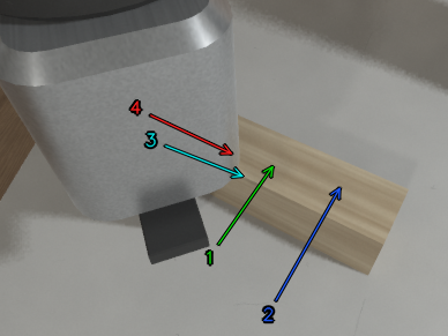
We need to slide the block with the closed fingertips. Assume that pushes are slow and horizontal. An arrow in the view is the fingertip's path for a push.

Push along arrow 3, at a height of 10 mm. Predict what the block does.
It slides along with almost no turn.
